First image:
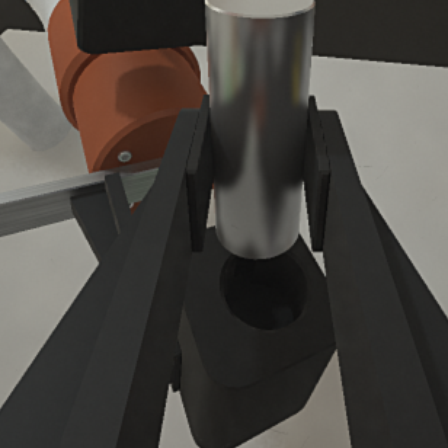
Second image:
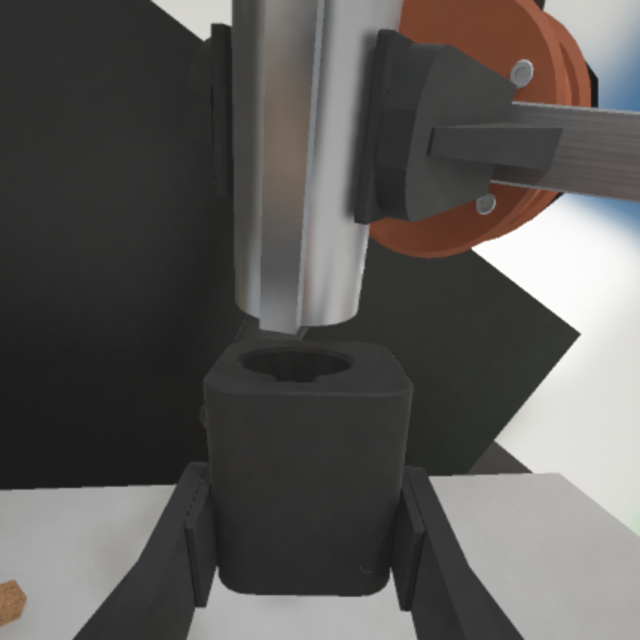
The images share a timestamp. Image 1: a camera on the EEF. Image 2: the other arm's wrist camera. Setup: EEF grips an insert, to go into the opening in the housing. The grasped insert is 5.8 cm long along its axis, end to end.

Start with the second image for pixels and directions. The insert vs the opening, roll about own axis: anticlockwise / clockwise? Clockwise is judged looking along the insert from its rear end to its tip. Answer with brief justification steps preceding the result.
Across its tip, its midline runs from (238, 296) to (356, 313)
Matched to the opening, that would run from (236, 299) to (356, 310)
So it's rolled about 10° clockwise
So: Clockwise
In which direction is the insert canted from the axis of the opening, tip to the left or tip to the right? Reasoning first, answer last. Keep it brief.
Tip at (296, 304)
30 mm back along its center line: (311, 79)
If it were straight, that would be at (299, 86)
The difference has a component of 12.3 px to the right
At about 7.29 px/mm, that's 12.3 / 7.29 = 1.7 mm
Its rear end leans asin(1.7 / 30) = 3° that way, so its tip points to the left
So: Left
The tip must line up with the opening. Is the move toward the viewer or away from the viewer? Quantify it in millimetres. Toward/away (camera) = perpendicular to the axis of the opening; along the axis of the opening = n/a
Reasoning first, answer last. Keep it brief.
The second image: tip at (296, 304), opening at (296, 359)
The first image: tip at (257, 226), opening at (266, 283)
Let g be the gap along the axis, d the offset away from the second image's camera, and s the offset to the right in the second image
s ≈ 0.0 mm
In the second image it looks 9.2 mm out along the axis: 0.97 g + 0.25 d = 9.2
In the first image it looks 11.5 mm out along the axis: 0.52 g - 0.63 d - 0.58 s = 11.5
Solving: g = 11.7 mm, d = -8.6 mm
So: 8.6 mm away
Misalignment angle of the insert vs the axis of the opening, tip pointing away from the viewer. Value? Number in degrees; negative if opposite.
11
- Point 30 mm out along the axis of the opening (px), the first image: (288, 206)
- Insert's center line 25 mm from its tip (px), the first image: (258, 143)
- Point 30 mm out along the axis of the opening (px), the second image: (298, 186)
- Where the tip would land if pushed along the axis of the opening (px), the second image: (296, 371)
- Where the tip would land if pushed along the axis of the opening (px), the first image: (251, 253)
